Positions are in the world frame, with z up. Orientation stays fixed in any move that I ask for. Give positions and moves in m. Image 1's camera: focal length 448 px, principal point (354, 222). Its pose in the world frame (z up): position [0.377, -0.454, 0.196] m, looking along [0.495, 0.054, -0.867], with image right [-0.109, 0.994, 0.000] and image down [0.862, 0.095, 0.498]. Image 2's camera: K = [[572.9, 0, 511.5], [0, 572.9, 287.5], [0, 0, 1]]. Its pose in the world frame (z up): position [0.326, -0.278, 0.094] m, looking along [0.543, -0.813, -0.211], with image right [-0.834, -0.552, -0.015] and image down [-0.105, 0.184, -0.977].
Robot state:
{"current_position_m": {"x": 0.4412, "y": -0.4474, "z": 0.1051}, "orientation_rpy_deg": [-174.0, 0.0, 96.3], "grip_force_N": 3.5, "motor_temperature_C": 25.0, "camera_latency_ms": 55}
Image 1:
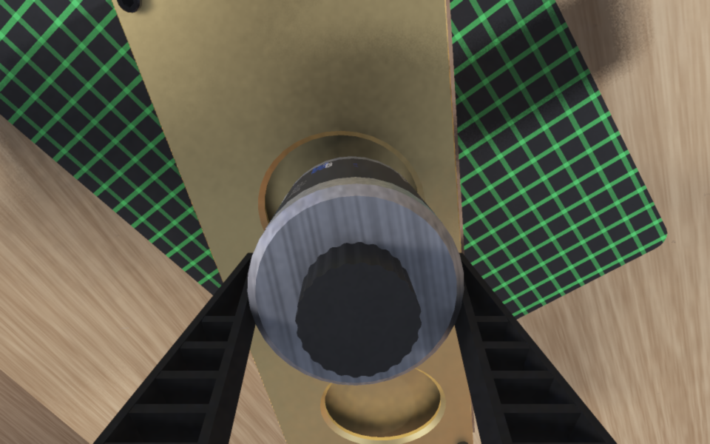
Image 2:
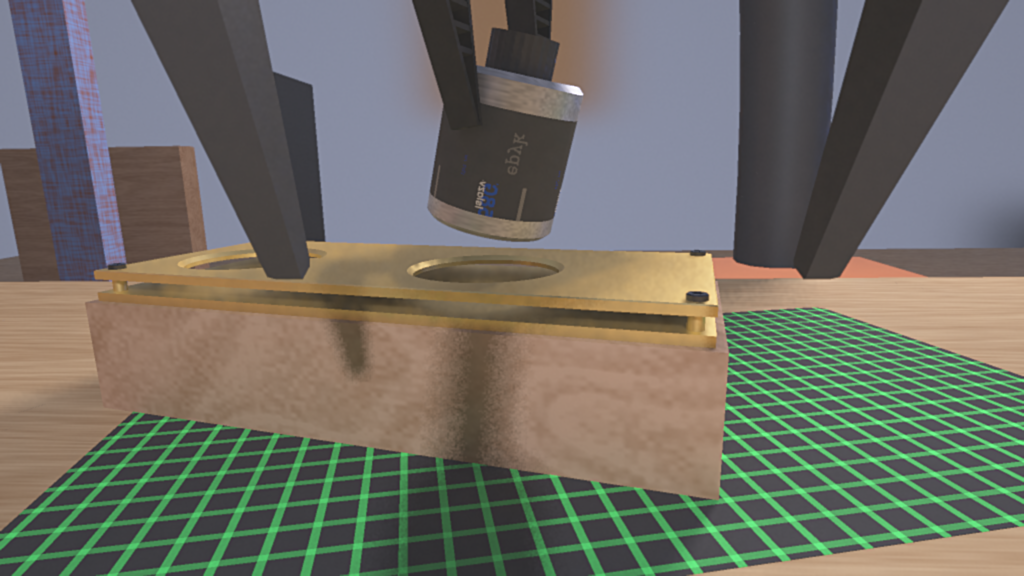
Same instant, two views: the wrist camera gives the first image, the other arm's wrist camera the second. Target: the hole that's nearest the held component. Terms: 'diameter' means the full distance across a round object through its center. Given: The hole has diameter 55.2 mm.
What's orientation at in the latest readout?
[-174.0, 0.0, 96.3]
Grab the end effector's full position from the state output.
{"x": 0.4412, "y": -0.4474, "z": 0.1051}
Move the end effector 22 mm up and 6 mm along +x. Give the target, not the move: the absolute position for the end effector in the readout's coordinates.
{"x": 0.4472, "y": -0.4474, "z": 0.1271}
